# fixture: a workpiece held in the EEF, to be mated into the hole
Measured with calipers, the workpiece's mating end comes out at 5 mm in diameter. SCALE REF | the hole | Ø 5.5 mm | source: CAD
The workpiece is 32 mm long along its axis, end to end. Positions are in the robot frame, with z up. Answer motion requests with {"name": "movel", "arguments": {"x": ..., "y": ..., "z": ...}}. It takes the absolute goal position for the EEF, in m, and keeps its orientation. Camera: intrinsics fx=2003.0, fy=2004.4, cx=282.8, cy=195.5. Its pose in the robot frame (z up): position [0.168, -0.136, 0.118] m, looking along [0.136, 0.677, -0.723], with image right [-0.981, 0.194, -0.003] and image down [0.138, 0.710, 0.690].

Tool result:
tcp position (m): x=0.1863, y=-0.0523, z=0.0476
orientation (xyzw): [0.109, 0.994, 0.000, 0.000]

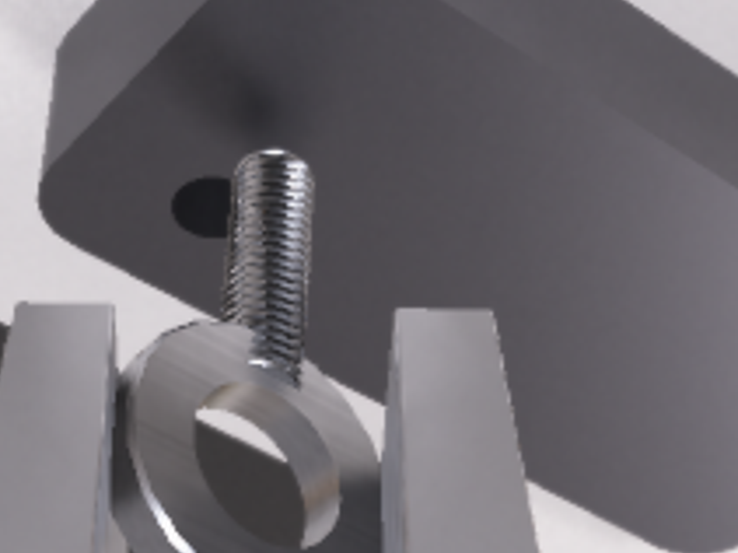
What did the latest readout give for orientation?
[0.109, 0.994, 0.000, 0.000]
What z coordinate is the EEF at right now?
0.0476
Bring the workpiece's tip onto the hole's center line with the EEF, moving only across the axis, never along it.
{"name": "movel", "arguments": {"x": 0.1911, "y": -0.0481, "z": 0.0476}}
